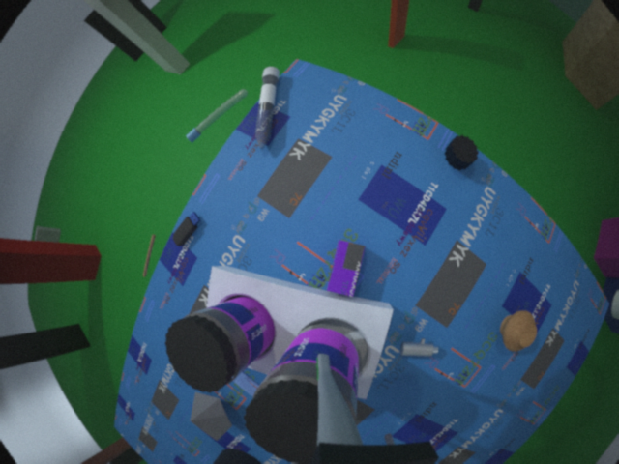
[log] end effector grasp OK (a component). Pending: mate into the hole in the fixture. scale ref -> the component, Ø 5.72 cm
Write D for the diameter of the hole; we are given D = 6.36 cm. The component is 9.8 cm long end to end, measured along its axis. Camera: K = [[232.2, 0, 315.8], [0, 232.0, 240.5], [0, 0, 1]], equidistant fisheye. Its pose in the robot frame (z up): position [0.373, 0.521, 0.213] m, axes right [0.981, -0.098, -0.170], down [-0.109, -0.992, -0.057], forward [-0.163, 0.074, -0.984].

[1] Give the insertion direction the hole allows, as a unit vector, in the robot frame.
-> [0.00, 0.00, -1.00]
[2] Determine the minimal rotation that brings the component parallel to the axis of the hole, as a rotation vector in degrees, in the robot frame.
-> [-2, 1, 0]
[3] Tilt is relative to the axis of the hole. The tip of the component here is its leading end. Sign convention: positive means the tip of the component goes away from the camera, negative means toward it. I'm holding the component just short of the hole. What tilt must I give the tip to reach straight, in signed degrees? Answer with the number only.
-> 2
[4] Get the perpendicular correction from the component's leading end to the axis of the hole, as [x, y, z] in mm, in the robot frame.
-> [5.2, -1.4, 0.0]
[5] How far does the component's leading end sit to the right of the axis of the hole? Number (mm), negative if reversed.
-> -5.3
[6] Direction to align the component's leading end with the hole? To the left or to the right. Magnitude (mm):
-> right, 5.3 mm
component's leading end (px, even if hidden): (324, 353)
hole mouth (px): (331, 354)
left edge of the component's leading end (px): (295, 345)
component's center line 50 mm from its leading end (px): (313, 385)
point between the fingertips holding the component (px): (310, 397)
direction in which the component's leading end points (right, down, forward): [0.18, 0.03, 0.98]
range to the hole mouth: 20.6 cm
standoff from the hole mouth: 2.0 mm
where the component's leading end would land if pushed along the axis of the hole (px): (325, 353)
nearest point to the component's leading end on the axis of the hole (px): (331, 355)
